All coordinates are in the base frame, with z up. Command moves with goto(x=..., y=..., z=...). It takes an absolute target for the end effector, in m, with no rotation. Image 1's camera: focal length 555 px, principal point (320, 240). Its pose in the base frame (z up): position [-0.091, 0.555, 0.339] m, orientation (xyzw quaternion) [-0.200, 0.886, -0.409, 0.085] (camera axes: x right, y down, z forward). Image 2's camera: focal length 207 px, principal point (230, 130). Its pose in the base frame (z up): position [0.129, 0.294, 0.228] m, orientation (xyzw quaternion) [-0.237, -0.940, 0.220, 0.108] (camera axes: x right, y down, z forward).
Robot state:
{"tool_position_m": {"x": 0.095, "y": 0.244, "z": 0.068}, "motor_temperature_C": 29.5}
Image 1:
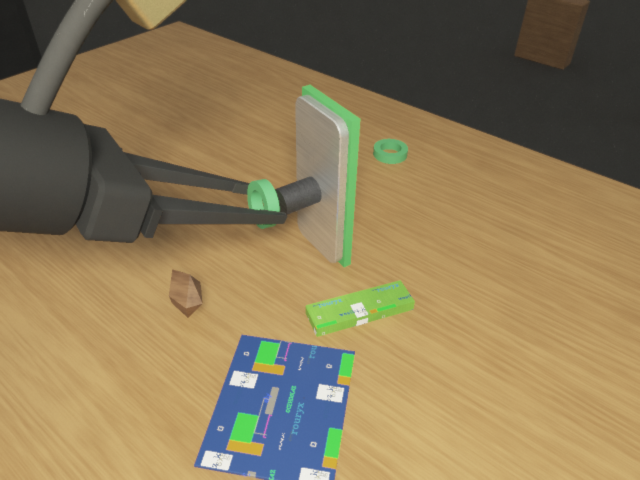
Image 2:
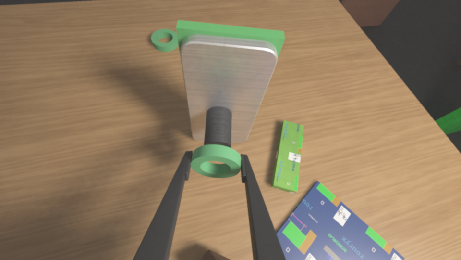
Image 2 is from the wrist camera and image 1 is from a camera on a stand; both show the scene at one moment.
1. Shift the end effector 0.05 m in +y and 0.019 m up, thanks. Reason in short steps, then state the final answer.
Now at {"x": 0.095, "y": 0.244, "z": 0.068}
Move by {"x": 0.000, "y": 0.050, "z": 0.019}
x: 0.095 + 0.000 = 0.095
y: 0.244 + 0.050 = 0.294
z: 0.068 + 0.019 = 0.087
Final answer: goto(x=0.095, y=0.294, z=0.087)
